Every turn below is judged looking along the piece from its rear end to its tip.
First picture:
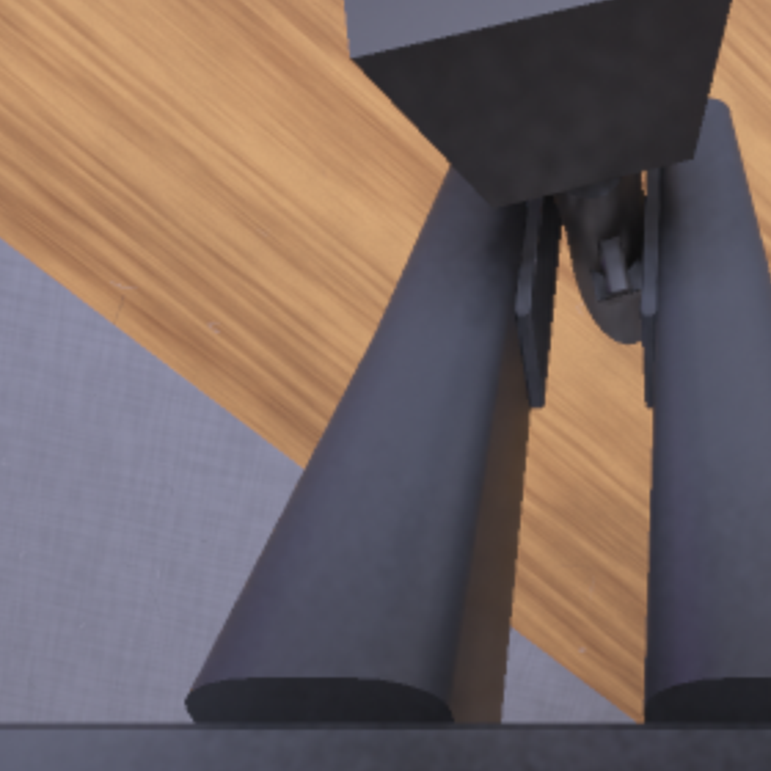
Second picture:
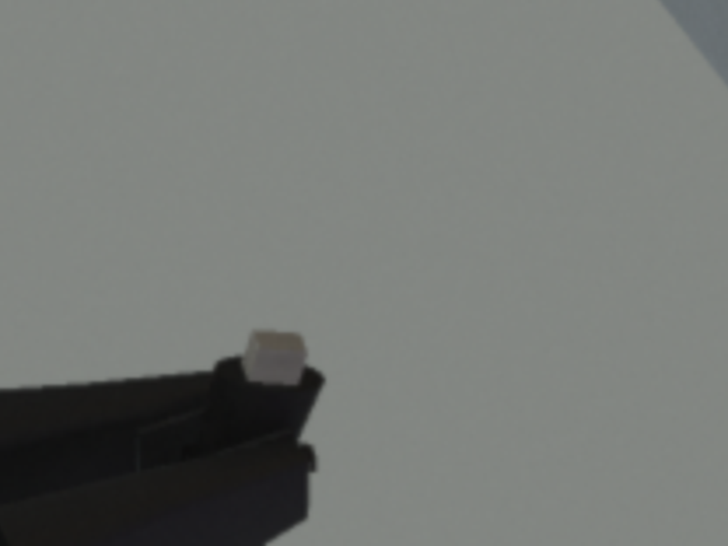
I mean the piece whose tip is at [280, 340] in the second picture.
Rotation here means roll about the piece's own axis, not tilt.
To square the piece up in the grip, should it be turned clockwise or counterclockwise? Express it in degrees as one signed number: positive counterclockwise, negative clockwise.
-14

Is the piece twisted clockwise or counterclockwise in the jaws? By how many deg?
Counterclockwise, 14°
